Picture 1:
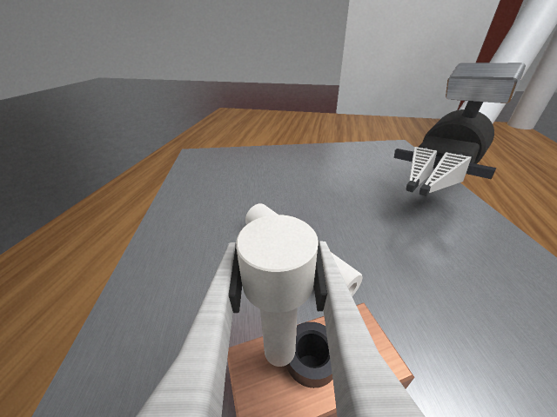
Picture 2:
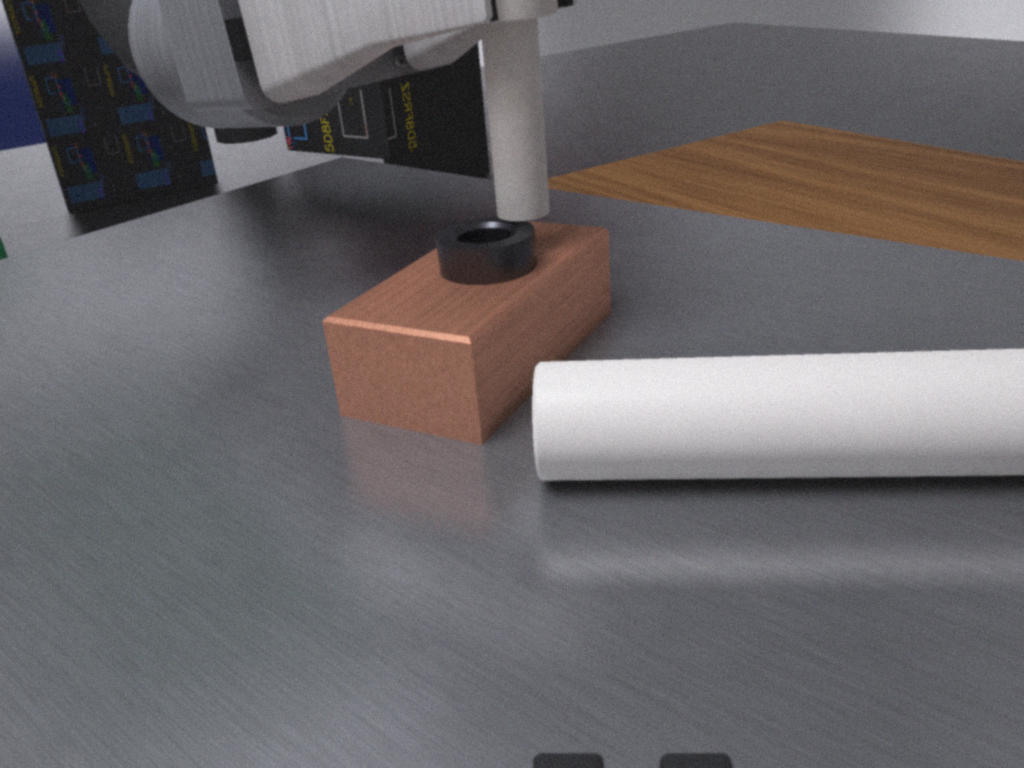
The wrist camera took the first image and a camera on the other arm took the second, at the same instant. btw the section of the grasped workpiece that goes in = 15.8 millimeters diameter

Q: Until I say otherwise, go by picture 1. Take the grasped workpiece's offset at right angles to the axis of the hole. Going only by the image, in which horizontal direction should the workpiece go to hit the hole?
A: Rightward
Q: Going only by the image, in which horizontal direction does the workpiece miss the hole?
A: Leftward
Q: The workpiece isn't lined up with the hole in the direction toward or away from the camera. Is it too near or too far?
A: Too near
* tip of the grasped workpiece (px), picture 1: (279, 349)
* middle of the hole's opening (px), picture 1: (312, 348)
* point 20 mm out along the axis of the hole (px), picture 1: (315, 327)
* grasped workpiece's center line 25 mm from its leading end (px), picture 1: (279, 323)
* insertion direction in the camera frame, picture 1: [0.01, 0.80, 0.60]
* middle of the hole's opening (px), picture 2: (484, 232)
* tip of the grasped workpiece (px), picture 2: (523, 212)
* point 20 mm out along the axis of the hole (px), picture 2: (478, 163)
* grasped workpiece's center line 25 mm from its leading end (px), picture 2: (517, 128)
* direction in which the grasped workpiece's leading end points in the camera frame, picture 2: [0.08, 0.88, 0.46]
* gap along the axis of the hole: 1.0 mm
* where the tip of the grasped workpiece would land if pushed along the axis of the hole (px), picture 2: (523, 216)
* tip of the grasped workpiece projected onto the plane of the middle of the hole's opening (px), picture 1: (279, 350)
